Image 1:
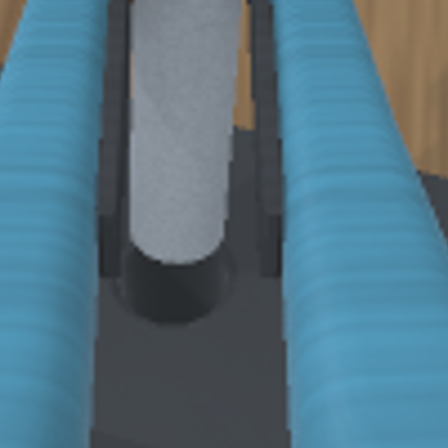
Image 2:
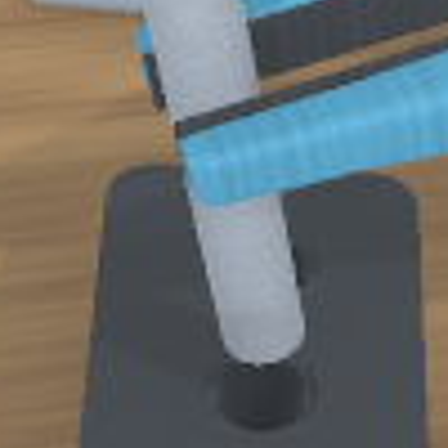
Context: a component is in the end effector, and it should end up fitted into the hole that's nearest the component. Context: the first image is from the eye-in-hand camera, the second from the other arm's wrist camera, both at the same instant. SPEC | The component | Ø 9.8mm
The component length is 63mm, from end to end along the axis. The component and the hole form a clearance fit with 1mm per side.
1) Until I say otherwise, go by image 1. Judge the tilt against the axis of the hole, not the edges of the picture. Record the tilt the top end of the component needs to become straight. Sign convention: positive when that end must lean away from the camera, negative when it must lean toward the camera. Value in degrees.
-9.1°
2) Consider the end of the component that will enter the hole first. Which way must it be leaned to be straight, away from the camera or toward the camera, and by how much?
Away from the camera, 9.1°
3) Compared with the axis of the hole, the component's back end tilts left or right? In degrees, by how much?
4.1° right
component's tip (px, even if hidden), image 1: [176, 234]
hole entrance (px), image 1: [173, 274]
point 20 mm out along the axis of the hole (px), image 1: [166, 168]
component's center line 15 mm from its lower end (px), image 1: [181, 130]
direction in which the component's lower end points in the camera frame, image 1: [-0.04, 0.82, 0.57]
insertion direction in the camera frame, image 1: [0.02, 0.72, 0.69]
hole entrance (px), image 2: [261, 389]
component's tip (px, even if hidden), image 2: [265, 338]
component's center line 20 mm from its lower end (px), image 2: [239, 220]
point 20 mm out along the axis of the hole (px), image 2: [266, 278]
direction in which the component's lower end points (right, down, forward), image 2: [0.11, 0.67, 0.73]
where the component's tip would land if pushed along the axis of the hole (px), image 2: [262, 384]
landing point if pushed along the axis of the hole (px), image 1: [179, 277]
